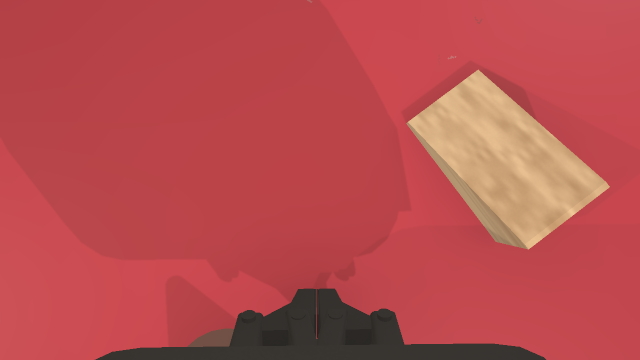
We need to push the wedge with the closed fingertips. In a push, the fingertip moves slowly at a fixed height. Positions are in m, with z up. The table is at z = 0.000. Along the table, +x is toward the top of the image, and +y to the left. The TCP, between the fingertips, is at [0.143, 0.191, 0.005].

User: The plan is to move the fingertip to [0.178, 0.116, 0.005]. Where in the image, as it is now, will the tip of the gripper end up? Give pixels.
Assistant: [525, 202]

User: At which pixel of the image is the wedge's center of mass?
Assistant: [507, 170]

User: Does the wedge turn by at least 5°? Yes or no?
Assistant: Yes
